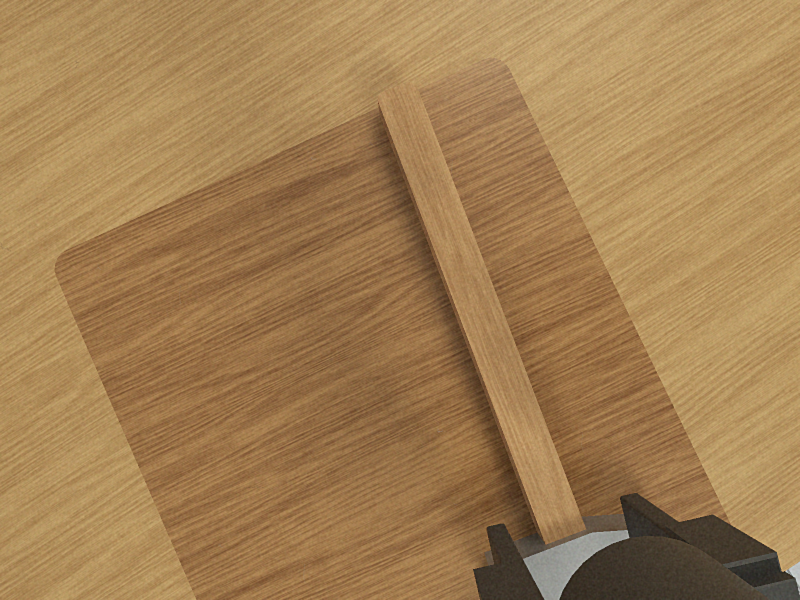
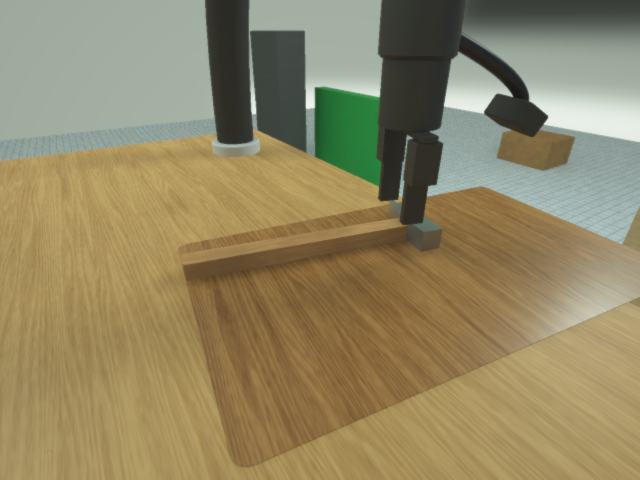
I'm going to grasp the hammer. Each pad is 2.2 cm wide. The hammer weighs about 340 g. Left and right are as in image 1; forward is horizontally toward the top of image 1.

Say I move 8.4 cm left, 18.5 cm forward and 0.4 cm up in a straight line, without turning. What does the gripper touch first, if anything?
Nothing
